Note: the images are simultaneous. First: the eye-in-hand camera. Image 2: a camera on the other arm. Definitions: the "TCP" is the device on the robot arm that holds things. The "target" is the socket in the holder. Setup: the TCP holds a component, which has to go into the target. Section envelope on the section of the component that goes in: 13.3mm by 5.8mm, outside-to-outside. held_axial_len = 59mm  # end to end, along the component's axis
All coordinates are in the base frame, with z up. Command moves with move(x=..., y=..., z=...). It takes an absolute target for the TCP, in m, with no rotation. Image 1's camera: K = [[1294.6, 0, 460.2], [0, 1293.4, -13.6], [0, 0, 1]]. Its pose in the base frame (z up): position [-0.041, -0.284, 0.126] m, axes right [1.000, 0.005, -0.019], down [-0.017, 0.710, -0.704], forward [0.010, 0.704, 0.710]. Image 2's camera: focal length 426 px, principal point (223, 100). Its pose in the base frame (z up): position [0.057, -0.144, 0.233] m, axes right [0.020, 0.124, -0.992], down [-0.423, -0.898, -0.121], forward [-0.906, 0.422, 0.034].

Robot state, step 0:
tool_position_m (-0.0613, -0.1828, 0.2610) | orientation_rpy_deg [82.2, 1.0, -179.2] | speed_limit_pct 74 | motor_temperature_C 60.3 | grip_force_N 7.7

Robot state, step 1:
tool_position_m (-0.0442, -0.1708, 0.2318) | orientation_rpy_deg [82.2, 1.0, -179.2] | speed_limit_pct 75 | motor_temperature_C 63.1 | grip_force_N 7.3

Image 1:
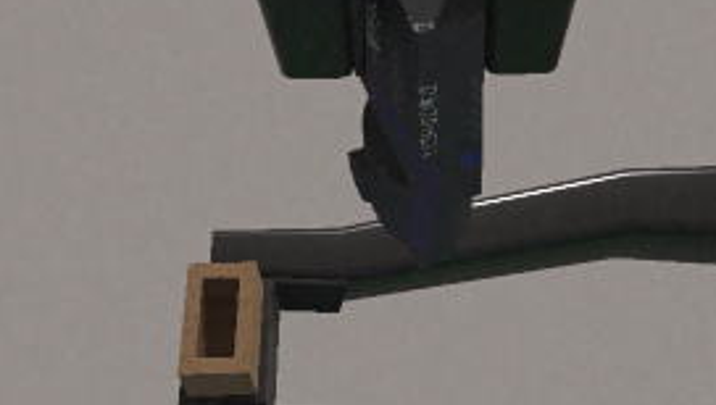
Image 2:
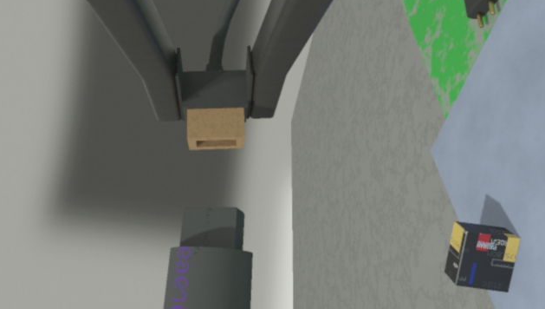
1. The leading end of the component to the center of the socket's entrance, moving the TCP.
move(x=-0.0781, y=-0.1426, z=0.2348)
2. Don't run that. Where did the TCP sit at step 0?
(-0.0613, -0.1828, 0.2610)
